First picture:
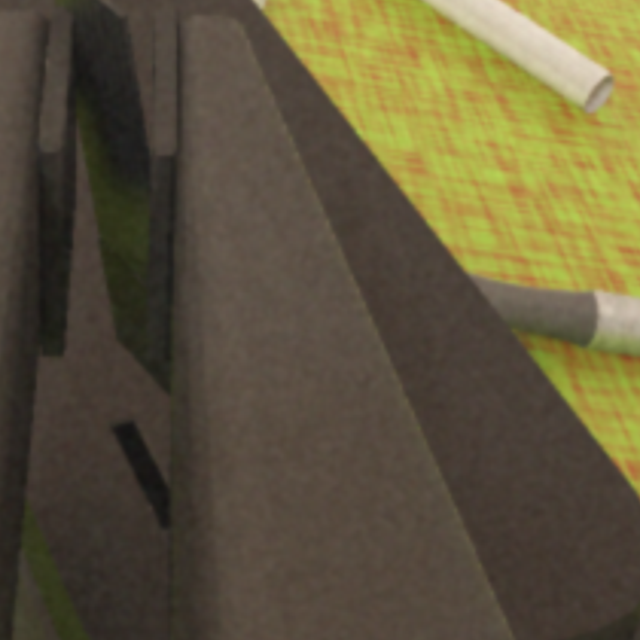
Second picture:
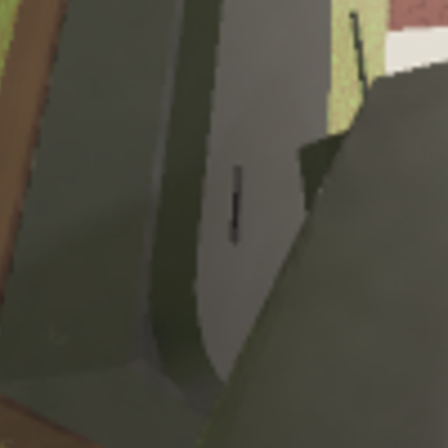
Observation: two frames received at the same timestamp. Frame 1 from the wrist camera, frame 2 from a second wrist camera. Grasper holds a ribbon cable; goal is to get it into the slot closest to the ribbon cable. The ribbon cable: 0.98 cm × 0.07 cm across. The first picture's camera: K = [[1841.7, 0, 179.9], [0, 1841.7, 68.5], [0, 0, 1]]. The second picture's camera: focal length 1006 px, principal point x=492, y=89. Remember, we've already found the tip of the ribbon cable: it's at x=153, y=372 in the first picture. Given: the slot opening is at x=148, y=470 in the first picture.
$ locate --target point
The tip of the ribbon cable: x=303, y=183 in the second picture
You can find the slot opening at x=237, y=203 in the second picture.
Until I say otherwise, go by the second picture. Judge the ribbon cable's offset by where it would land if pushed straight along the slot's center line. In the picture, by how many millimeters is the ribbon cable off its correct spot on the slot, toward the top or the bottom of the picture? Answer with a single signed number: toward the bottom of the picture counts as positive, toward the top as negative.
-1 mm
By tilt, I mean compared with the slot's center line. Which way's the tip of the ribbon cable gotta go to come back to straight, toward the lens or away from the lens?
Toward
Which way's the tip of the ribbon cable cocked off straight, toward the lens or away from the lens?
Away
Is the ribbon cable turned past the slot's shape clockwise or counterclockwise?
counterclockwise
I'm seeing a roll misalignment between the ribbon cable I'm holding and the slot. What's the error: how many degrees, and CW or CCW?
9° CCW
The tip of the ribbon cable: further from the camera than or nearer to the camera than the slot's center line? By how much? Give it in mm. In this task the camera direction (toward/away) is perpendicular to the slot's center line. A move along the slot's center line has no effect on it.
Further, 1 mm
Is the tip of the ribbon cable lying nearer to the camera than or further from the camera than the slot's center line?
Further
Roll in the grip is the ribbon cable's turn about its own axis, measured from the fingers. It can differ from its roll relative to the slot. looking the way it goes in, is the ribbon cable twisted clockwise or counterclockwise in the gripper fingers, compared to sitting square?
counterclockwise
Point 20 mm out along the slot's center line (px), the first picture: x=176, y=266
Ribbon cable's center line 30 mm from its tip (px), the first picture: x=94, y=32
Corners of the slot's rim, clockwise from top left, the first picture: x=111, y=422, x=134, y=417, x=187, y=521, x=164, y=527
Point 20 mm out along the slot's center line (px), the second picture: x=389, y=179
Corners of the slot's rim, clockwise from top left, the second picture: x=237, y=162, x=243, y=169, x=237, y=245, x=231, y=239
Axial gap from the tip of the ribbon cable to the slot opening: 9 mm
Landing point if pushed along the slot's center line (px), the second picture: x=238, y=193
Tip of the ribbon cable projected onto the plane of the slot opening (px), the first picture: x=142, y=457
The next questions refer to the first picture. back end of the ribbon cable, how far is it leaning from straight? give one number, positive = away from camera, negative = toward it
-2°
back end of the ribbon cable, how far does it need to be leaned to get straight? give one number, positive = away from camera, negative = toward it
+2°
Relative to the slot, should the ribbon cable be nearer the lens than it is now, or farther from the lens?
Nearer
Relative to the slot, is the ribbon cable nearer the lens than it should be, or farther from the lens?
Farther
